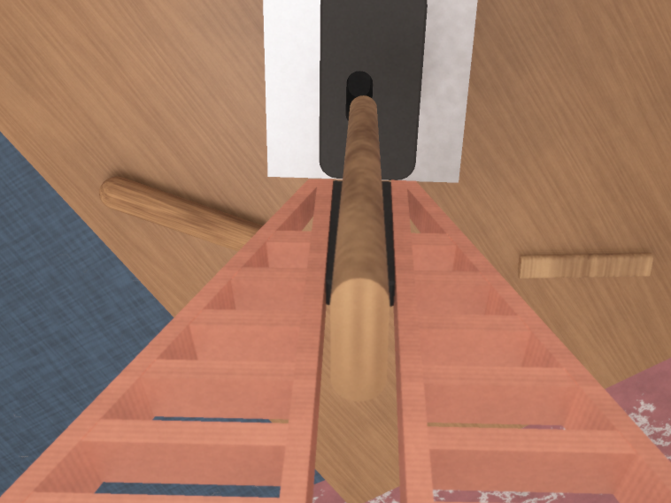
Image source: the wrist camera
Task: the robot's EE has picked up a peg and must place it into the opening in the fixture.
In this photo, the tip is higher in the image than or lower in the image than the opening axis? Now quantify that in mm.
Higher, 7 mm

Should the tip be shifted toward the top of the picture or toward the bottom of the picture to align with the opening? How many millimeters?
Down, 7 mm

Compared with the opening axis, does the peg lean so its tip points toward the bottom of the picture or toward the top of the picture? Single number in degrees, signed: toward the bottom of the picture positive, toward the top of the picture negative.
1

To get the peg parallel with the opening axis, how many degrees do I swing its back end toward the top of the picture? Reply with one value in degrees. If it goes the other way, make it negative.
-1

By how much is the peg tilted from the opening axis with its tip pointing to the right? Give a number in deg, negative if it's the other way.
0

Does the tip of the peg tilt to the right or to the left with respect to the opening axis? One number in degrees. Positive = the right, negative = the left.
0
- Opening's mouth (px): [359, 99]
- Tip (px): [363, 129]
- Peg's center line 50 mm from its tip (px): [361, 229]
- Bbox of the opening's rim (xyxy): [345, 71, 372, 126]

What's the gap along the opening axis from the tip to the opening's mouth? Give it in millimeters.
Can't tell exactly when looking along the axis: about 37 to 57 mm. A look from the side would settle it.
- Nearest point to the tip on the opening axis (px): [358, 159]
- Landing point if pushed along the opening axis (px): [362, 76]
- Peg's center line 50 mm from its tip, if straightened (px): [363, 234]
